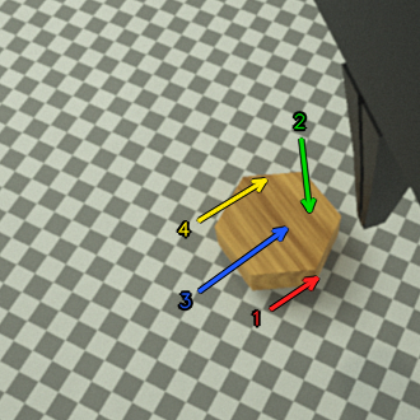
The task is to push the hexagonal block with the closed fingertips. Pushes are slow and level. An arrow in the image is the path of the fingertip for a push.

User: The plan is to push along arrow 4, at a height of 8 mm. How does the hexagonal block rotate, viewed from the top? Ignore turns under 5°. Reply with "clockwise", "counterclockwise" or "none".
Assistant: clockwise
